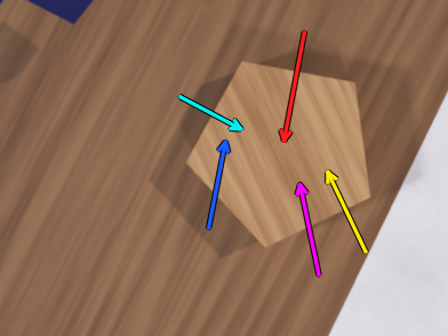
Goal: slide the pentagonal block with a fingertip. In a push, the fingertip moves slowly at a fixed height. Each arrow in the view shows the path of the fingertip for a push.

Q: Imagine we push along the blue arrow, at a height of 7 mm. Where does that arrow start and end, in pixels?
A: From [208, 227] to [225, 141]

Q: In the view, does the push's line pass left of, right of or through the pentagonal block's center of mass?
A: Left of it

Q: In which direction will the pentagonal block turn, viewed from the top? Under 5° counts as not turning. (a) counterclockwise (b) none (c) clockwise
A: c
